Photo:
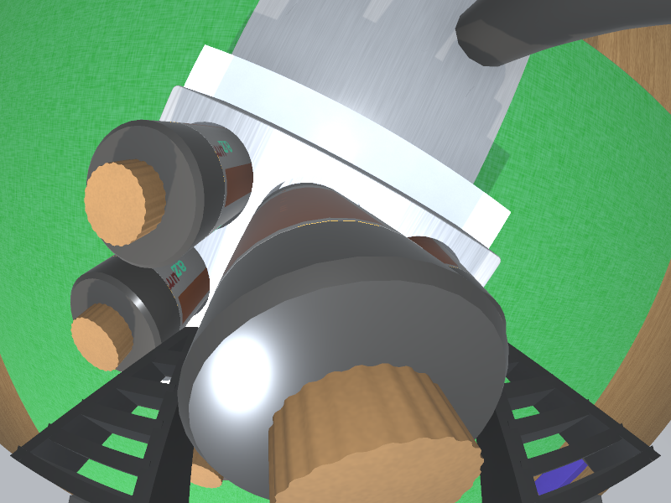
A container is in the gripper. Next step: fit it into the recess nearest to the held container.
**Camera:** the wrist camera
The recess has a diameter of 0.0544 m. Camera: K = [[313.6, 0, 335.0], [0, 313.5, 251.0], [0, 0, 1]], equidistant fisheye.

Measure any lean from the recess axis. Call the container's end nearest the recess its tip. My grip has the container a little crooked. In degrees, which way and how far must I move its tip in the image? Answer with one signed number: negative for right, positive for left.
-8°
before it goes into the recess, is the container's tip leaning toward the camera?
no
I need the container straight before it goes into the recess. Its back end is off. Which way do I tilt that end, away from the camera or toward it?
Away from the camera.
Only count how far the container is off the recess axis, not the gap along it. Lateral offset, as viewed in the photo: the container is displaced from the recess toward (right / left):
Left
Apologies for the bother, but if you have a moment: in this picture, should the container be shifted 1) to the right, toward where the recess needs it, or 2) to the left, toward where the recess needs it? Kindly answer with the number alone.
1
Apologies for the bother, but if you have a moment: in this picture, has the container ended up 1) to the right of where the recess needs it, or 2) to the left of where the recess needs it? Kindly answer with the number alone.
2
